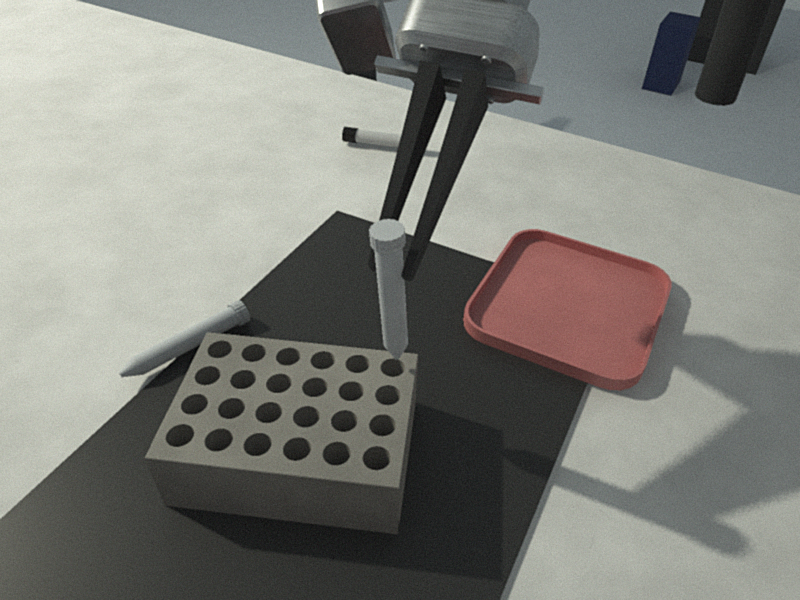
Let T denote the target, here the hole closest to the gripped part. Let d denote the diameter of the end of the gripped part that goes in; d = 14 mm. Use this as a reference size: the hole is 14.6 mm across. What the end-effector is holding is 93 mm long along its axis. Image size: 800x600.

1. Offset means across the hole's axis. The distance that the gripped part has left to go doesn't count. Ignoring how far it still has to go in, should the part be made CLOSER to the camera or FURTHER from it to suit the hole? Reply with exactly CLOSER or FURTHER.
CLOSER

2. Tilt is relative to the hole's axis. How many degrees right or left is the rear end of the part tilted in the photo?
4° left.

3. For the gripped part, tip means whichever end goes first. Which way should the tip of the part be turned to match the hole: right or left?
Left

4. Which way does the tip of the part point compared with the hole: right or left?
Right

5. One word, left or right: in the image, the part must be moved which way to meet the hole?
left

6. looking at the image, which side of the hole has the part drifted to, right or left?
right
